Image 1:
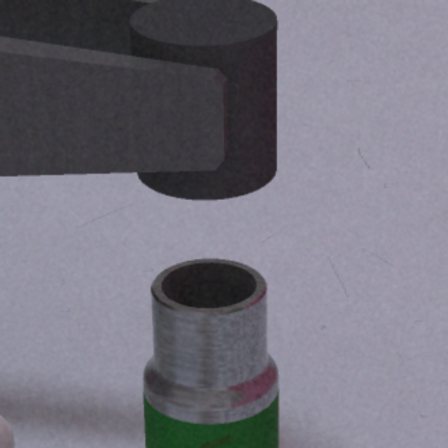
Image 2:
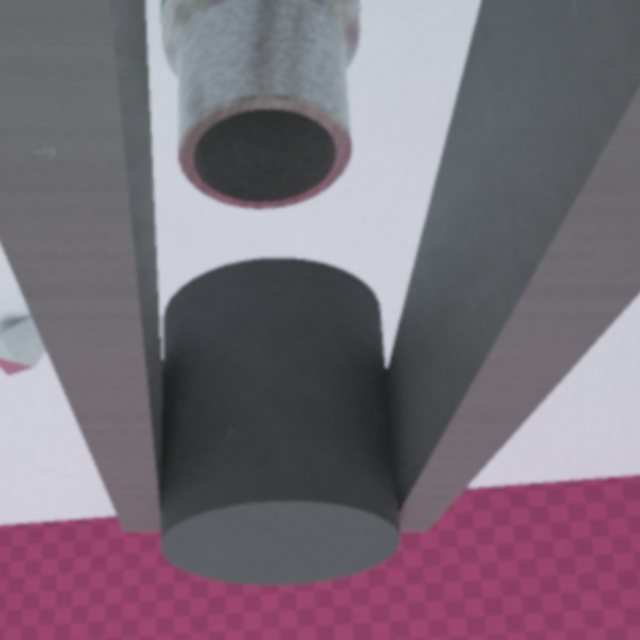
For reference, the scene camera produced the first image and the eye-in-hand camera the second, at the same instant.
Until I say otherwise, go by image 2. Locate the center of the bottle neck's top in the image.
x=264, y=158
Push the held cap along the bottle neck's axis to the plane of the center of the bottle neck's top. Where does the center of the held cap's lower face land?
x=266, y=158
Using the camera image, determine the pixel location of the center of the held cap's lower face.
x=271, y=318
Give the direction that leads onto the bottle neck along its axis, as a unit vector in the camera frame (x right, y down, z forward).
[0.00, -0.90, 0.43]
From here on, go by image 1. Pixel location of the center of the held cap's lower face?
x=206, y=170
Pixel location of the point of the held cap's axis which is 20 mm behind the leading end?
x=204, y=72
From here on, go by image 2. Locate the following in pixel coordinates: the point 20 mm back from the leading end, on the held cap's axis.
x=276, y=464
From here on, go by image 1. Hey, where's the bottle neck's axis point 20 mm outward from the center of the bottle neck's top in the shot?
x=207, y=194
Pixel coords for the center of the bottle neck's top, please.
x=208, y=284
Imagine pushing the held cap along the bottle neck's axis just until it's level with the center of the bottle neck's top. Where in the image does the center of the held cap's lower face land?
x=209, y=284
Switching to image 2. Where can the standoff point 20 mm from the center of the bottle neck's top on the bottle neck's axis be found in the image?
x=268, y=283
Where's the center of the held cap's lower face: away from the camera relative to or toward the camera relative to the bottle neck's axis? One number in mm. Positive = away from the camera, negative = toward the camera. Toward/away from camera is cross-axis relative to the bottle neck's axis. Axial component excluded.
0.0
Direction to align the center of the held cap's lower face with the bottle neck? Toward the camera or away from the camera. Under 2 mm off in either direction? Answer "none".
none
